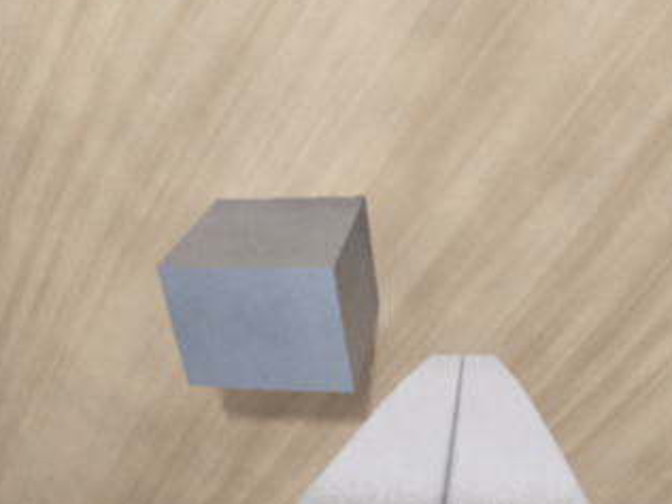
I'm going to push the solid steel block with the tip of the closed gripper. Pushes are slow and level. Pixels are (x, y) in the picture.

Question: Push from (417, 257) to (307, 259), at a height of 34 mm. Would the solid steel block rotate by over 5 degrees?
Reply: Yes.

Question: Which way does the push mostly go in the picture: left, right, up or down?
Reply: left
